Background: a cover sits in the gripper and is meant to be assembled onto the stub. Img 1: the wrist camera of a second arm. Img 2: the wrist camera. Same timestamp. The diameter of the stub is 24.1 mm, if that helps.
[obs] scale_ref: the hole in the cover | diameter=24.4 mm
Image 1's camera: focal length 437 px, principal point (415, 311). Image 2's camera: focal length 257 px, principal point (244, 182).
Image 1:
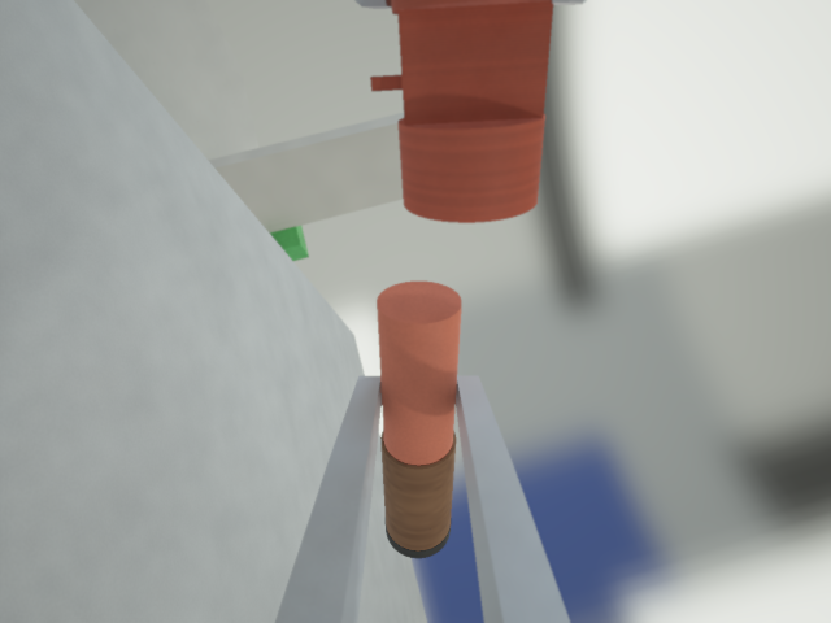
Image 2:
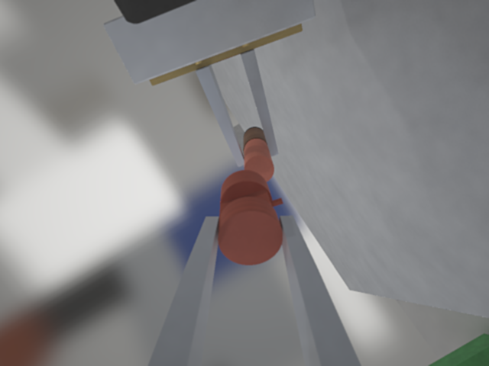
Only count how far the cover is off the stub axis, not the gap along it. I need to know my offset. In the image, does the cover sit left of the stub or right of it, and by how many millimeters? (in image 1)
Right of it, 12 mm
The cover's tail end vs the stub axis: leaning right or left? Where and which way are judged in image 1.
Left
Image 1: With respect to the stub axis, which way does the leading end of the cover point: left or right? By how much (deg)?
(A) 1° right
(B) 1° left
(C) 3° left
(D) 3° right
D
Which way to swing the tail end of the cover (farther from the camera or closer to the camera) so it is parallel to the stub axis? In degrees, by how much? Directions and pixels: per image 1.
Closer, 1°
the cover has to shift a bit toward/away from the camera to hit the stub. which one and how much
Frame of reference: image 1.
toward, 3 mm
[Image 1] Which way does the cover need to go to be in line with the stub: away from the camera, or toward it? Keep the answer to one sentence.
It needs to go toward the camera.
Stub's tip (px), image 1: (419, 300)
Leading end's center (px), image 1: (469, 201)
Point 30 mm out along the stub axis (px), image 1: (419, 195)
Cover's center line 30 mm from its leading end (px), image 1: (470, 65)
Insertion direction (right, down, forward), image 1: [0.00, 0.85, 0.52]
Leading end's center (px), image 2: (244, 192)
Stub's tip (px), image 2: (259, 170)
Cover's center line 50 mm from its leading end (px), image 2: (249, 233)
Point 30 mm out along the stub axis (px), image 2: (261, 185)
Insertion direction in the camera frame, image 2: [0.00, -0.40, 0.92]
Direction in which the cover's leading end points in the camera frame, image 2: [-0.05, -0.40, 0.92]
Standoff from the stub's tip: 28 mm
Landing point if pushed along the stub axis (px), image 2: (244, 177)
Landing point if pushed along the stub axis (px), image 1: (462, 296)
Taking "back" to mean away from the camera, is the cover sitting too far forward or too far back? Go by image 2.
too far back
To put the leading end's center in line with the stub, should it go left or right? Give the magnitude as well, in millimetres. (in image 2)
Right, 12 mm
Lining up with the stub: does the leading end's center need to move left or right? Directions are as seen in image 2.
Right
